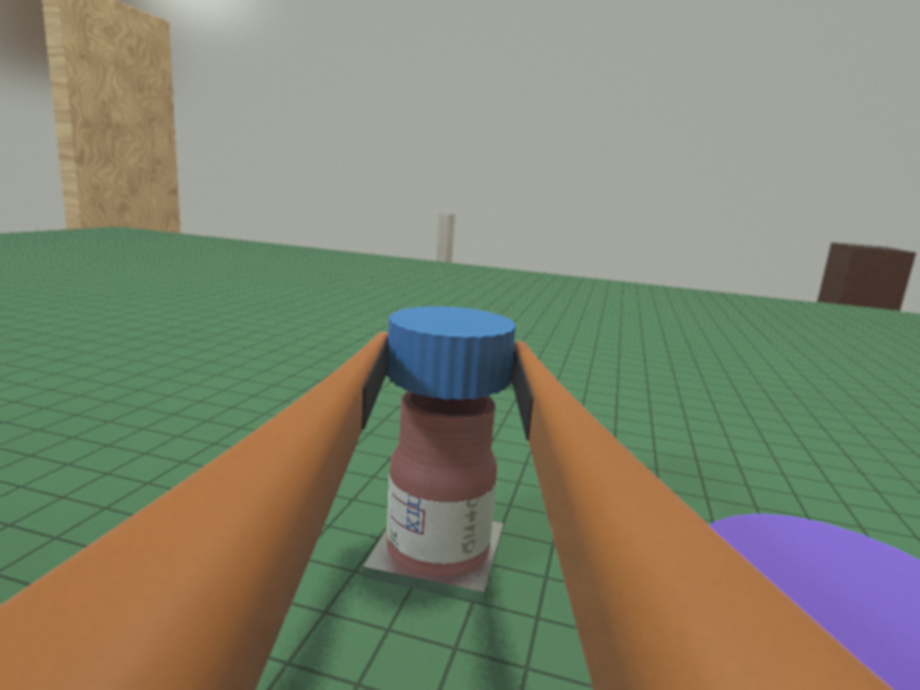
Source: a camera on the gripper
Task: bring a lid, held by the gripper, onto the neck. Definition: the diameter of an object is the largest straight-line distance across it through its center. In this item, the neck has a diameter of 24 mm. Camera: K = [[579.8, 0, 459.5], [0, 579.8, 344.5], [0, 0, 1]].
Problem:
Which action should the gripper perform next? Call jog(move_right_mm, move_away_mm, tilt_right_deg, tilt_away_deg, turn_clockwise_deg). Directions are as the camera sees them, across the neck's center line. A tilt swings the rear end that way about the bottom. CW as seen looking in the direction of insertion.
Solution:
jog(0.3, 0.0, 0, 0, 0)
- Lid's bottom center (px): (448, 376)
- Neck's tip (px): (448, 399)
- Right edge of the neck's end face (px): (493, 402)
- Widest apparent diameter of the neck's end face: 91 px
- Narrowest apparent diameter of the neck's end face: 32 px
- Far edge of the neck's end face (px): (449, 384)
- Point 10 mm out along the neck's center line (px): (451, 361)
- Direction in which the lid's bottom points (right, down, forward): [-0.07, 0.96, 0.27]
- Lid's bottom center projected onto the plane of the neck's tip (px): (447, 399)
